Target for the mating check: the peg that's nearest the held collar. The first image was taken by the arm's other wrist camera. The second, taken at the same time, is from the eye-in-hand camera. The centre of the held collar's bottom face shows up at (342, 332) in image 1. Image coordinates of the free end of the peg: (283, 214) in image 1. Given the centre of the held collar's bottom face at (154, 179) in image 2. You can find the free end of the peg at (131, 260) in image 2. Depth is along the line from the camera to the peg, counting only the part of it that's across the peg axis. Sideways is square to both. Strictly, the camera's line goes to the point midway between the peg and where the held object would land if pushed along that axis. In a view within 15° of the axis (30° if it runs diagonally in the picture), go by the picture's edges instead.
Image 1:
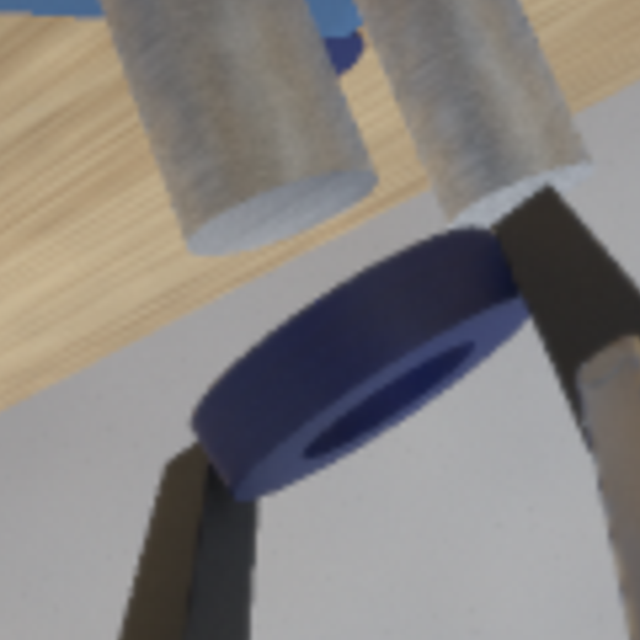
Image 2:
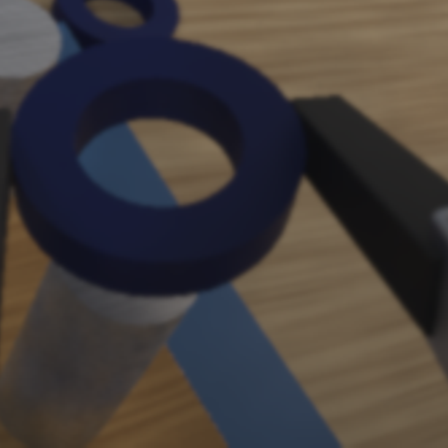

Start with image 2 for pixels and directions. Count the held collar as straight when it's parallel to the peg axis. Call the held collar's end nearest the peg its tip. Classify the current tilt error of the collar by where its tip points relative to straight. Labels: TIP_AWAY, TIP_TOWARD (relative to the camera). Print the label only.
TIP_AWAY

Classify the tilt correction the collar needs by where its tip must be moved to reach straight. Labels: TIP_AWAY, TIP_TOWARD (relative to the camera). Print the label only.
TIP_TOWARD

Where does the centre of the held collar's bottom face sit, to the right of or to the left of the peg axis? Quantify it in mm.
2.8 mm left

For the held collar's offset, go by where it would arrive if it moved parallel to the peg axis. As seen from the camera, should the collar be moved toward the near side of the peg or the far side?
near
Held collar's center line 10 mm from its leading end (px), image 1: (385, 396)
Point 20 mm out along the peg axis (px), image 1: (339, 360)
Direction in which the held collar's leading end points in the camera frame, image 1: [-0.54, -0.81, 0.25]
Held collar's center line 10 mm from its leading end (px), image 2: (159, 141)
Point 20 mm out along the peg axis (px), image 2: (166, 194)
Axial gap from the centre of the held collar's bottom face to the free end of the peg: 15.9 mm
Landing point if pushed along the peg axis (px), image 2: (128, 232)
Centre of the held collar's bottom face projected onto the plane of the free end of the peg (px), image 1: (299, 220)
